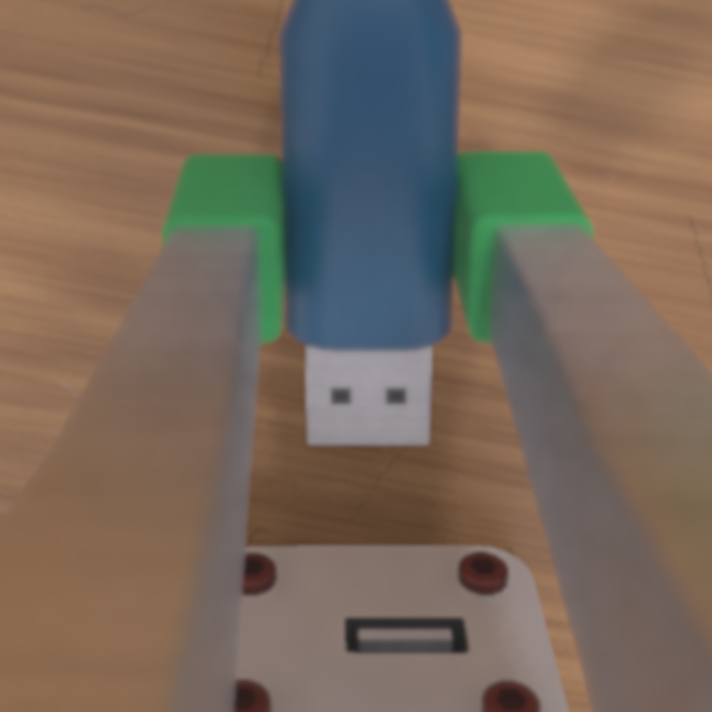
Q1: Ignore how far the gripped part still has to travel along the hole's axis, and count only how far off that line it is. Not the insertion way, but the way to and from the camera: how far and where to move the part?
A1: 3.2 mm closer to the camera
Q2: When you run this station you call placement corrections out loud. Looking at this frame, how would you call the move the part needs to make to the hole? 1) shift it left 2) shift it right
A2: 2
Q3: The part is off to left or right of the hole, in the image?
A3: Left
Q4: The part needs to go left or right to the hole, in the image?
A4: Right
